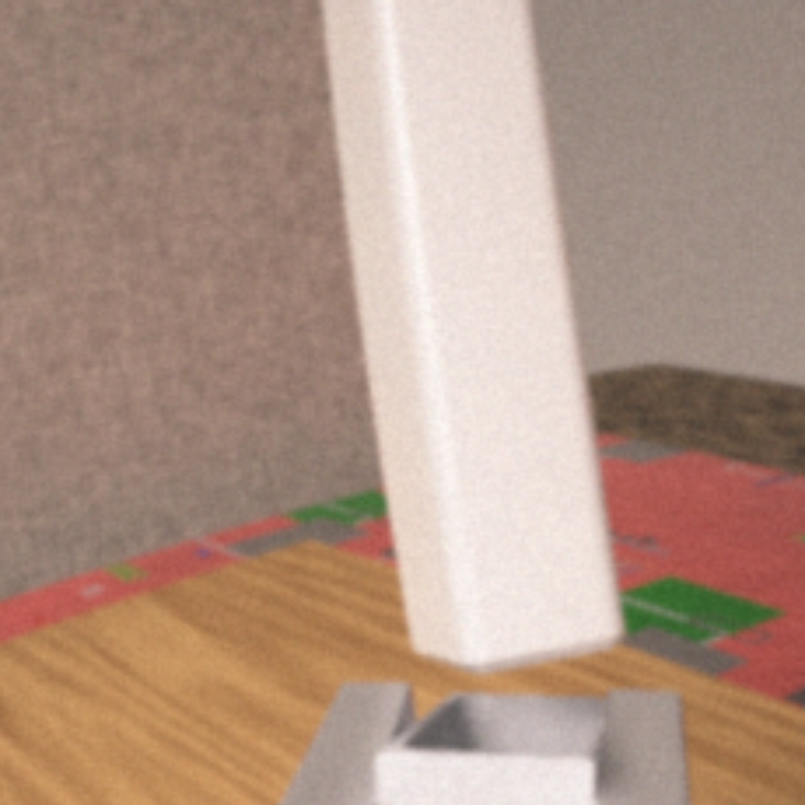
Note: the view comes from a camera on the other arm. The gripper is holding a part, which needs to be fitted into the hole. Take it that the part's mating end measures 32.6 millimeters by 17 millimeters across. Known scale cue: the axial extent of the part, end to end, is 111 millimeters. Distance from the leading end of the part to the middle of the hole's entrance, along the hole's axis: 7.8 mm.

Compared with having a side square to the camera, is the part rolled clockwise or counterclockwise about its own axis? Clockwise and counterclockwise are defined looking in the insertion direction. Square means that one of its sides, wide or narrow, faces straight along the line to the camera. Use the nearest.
Counterclockwise
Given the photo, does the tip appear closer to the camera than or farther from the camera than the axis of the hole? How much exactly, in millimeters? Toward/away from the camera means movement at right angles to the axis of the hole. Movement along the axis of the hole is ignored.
0.6 mm closer
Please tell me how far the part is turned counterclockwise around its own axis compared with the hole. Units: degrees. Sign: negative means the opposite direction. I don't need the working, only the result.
+23
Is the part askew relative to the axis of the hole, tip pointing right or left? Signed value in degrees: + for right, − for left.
+10
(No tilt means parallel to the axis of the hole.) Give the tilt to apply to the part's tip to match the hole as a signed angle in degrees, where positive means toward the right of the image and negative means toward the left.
-10°
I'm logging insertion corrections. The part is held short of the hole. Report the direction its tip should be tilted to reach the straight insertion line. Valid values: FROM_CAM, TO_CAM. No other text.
FROM_CAM
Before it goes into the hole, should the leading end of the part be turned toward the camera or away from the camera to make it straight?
away
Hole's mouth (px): (511, 721)
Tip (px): (511, 652)
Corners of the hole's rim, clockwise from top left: (395, 749), (460, 694), (604, 699), (578, 755)
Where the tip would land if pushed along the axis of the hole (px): (510, 722)
